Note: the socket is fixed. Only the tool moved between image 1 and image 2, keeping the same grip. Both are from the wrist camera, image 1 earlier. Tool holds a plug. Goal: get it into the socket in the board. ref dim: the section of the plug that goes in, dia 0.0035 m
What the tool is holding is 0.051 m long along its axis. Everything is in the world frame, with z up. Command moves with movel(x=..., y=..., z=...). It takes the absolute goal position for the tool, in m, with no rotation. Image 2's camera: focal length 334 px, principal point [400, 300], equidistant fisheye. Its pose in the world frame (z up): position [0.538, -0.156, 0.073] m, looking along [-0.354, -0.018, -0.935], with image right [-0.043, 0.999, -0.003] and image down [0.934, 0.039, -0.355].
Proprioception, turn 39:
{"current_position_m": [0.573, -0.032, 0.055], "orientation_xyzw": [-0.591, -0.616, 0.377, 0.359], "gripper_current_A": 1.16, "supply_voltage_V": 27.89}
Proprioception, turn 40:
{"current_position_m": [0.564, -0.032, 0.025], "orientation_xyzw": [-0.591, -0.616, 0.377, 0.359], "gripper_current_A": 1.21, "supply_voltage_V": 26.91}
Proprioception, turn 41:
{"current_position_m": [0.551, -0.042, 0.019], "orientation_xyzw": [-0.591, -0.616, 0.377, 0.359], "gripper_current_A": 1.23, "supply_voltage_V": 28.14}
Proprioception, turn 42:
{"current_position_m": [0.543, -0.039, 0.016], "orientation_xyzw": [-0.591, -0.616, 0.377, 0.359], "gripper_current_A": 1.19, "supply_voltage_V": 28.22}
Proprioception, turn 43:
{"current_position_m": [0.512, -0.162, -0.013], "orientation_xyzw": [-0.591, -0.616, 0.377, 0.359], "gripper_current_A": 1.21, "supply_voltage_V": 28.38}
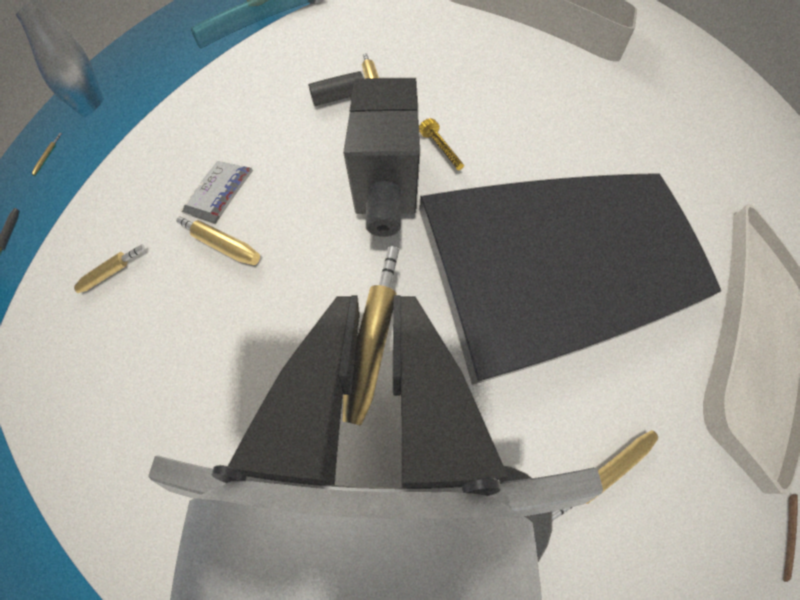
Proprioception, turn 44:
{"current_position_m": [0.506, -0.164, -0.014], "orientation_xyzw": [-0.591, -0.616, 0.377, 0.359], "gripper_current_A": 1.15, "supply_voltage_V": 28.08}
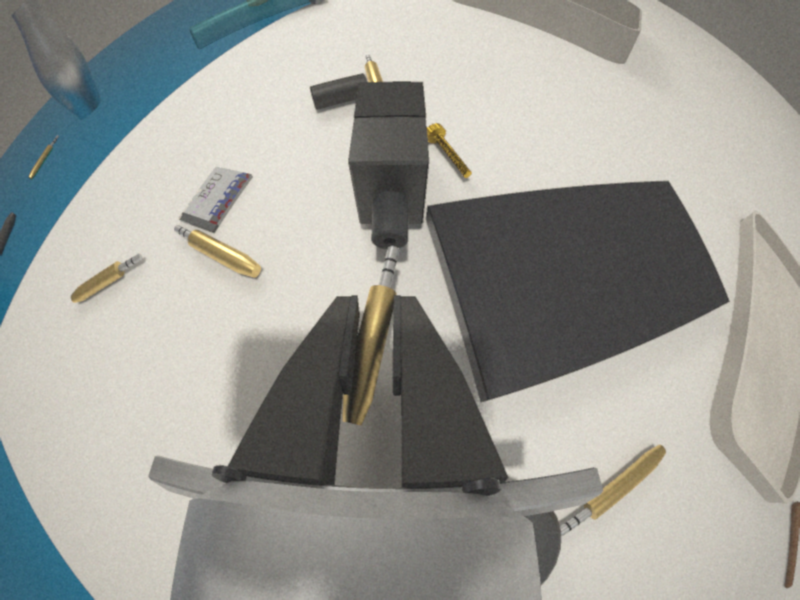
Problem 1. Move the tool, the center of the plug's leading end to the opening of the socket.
movel(x=0.503, y=-0.165, z=-0.015)
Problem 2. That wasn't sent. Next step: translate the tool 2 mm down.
movel(x=0.506, y=-0.164, z=-0.016)
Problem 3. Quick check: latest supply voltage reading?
28.08 V
